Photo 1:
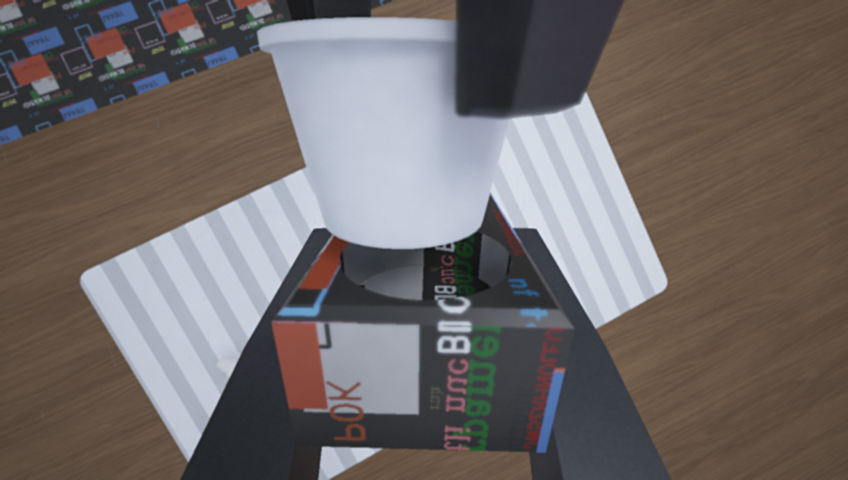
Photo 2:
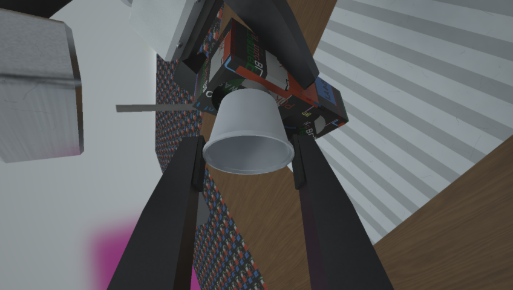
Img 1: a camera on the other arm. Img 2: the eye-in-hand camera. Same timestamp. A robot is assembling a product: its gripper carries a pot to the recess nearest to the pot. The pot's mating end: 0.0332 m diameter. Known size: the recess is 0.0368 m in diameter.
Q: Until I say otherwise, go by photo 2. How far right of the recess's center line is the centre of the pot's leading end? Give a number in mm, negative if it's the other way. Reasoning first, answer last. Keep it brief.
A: Leading end at [248, 109], recess at [241, 101]
Gap along the axis ≈ 8.1 mm
Pushed straight in, it lands at [248, 98]
Its miss has a component of 6.8 px right
Scale that way ≈ 1.64 px/mm
Offset = 6.8 / 1.64 = 4.1 mm
Answer: 4.1

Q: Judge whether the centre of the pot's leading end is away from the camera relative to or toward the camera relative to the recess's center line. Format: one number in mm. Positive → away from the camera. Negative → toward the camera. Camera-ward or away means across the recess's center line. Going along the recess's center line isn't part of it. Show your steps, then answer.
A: Photo 2: leading end at [248, 109], recess at [241, 101]
Photo 1: leading end at [404, 214], recess at [425, 253]
Let g be the gap along the axis, d the offset away from photo 2's camera, and s the offset to the right in photo 2
s ≈ 4.2 mm
In photo 2 it looks 4.2 mm out along the axis: 0.76 g + 0.65 d - 0.01 s = 4.2
In photo 1 it looks -4.7 mm across the axis (right is positive): 0.83 d - 0.55 s = -4.7
Solving: g = 8.0 mm, d = -2.9 mm
Answer: -2.9
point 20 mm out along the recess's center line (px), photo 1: [426, 160]
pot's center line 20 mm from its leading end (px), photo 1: [402, 115]
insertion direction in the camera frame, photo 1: [-0.01, 0.92, 0.40]
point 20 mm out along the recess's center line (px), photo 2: [241, 128]
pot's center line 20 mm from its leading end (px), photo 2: [248, 138]
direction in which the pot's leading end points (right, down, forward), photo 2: [-0.02, -0.87, 0.49]
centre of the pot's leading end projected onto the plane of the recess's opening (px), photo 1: [404, 249]
